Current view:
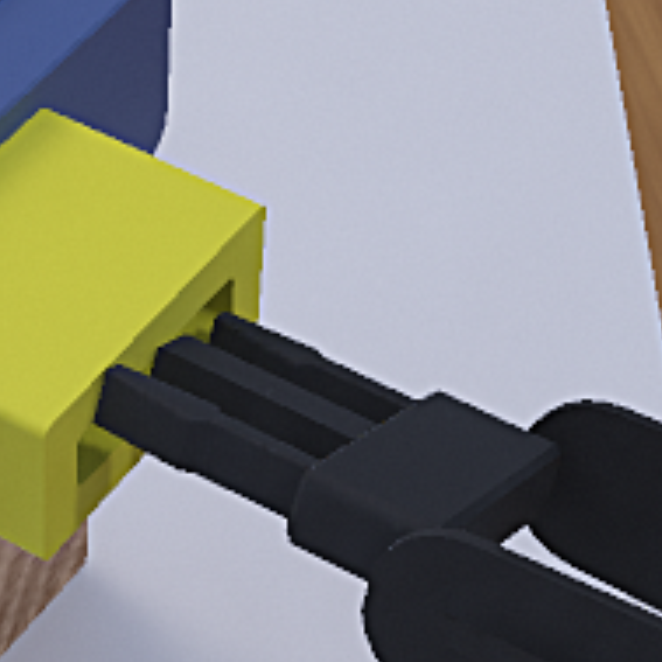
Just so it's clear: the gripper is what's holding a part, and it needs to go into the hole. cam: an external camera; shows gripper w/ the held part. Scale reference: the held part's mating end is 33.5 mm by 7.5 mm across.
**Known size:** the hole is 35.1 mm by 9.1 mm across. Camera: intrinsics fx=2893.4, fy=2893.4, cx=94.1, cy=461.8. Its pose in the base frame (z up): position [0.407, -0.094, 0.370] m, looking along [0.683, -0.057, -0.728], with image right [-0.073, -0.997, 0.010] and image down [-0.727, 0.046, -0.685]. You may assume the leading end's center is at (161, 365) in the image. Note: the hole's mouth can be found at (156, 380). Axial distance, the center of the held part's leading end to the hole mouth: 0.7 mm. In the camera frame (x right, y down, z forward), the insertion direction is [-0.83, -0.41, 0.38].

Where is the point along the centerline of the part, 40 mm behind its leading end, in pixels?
(448, 503)

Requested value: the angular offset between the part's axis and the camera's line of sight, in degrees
68°

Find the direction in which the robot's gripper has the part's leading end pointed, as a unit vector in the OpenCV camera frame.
[-0.83, -0.41, 0.38]

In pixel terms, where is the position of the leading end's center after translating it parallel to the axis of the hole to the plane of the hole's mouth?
(157, 363)

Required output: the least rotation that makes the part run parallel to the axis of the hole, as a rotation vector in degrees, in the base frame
[0, 0, 0]

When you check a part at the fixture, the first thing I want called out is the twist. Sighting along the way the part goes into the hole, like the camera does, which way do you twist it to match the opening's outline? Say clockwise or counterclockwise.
counterclockwise

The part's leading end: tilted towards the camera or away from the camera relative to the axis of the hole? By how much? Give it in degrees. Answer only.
0°

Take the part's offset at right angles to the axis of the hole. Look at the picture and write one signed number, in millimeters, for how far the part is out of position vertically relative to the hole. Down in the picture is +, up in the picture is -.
-1.9 mm

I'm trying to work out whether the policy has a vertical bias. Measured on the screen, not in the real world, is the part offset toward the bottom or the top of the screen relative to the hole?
Top

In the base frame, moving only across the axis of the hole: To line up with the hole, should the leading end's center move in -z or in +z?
-z

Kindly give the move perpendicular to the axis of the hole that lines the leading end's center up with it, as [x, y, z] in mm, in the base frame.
[0.1, -0.1, -3.0]

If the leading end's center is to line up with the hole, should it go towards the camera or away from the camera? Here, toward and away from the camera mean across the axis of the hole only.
away

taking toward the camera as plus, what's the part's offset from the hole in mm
+2.3 mm

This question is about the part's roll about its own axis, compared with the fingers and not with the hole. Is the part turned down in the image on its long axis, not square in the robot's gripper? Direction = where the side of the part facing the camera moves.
no
